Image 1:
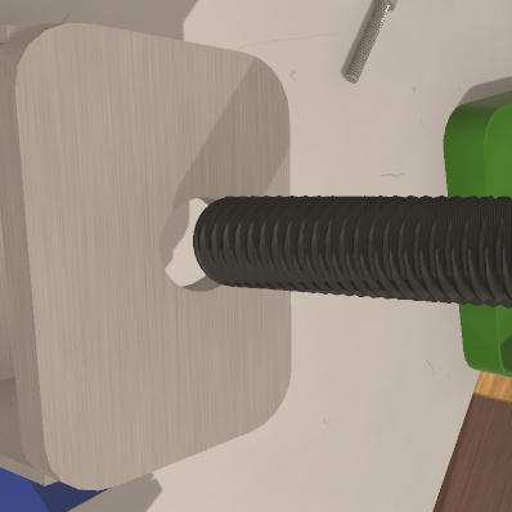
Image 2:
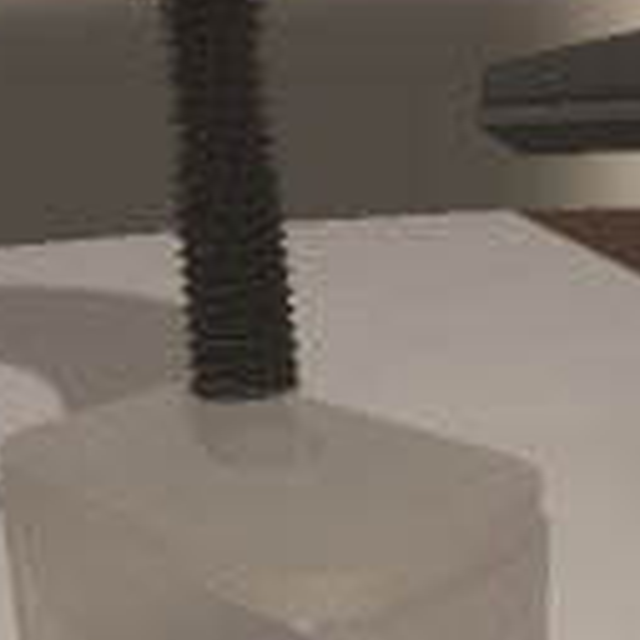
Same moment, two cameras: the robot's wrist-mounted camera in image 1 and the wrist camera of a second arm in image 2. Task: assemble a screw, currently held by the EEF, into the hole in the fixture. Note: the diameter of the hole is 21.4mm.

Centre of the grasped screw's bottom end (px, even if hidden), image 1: (231, 241)
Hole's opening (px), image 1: (204, 244)
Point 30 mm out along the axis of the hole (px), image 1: (305, 262)
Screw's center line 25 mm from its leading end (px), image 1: (320, 245)
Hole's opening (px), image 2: (266, 446)
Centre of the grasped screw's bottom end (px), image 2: (246, 389)
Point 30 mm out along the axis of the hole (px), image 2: (259, 283)
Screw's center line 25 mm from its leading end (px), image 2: (232, 249)
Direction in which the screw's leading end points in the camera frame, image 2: [0.07, 0.94, 0.33]
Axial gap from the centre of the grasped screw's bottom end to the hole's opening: 10.8 mm
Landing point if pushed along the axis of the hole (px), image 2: (249, 446)
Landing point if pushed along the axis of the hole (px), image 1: (196, 235)
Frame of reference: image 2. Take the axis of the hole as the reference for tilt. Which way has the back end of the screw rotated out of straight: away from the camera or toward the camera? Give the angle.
Away from the camera, 5°
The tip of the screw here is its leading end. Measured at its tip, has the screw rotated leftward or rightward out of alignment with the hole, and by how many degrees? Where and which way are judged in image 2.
Rightward, 3°
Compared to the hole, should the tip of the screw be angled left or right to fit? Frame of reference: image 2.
Left.
